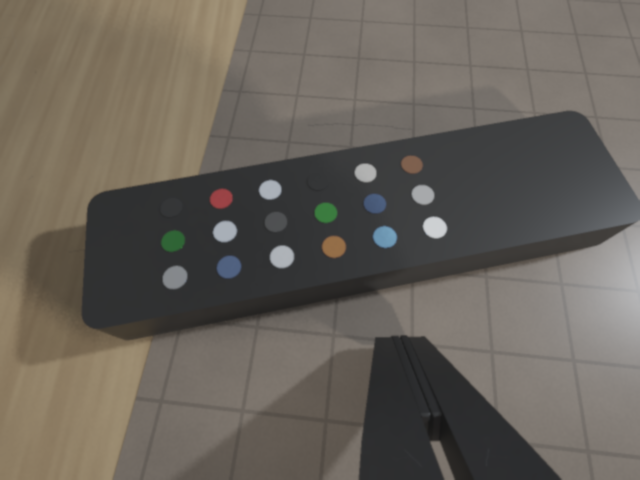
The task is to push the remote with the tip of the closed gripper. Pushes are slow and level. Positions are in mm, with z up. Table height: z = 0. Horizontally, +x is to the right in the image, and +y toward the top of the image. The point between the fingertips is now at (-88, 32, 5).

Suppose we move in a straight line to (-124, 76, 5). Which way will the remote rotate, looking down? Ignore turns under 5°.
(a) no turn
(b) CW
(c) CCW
b

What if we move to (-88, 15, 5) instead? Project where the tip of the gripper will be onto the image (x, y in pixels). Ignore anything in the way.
(403, 406)
